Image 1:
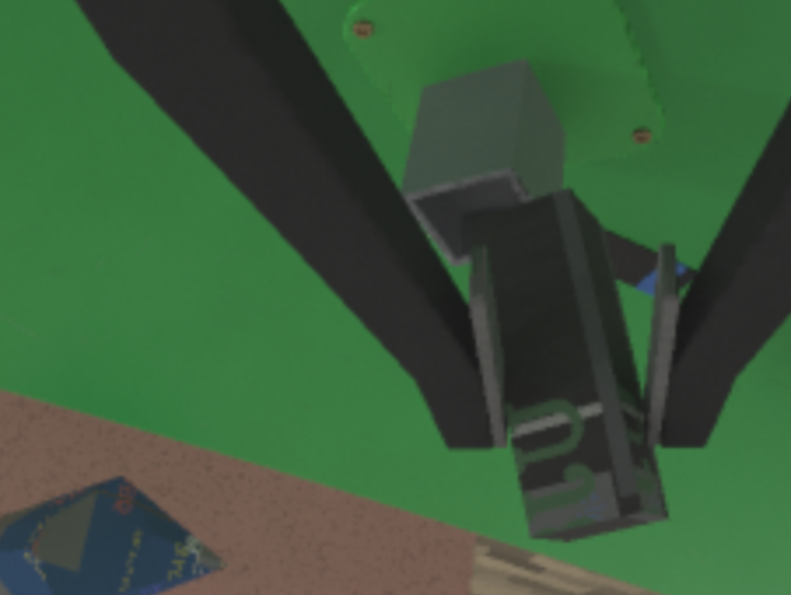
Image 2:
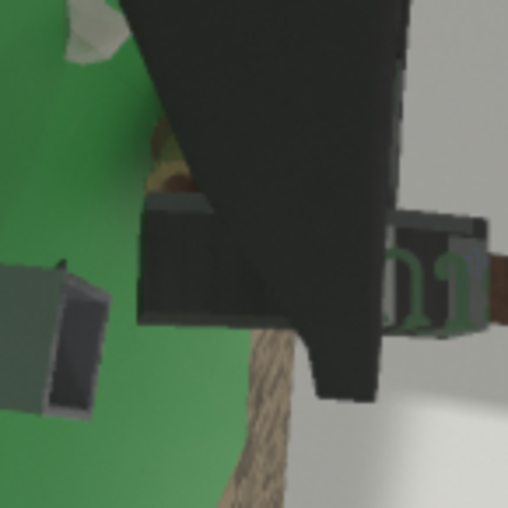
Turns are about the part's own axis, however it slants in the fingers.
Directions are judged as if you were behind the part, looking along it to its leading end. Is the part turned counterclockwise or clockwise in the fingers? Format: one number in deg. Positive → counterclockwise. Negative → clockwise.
18
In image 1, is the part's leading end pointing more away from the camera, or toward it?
Away
